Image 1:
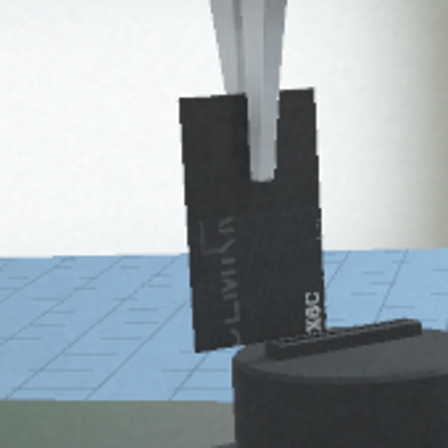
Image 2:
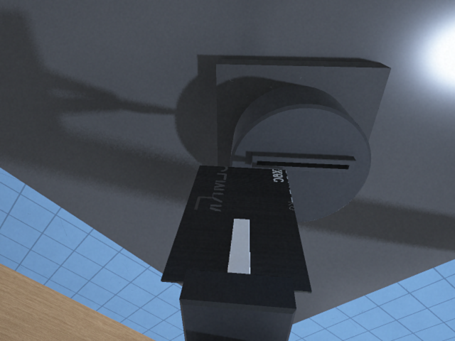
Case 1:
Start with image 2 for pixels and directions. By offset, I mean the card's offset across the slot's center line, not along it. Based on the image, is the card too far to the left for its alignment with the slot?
Yes
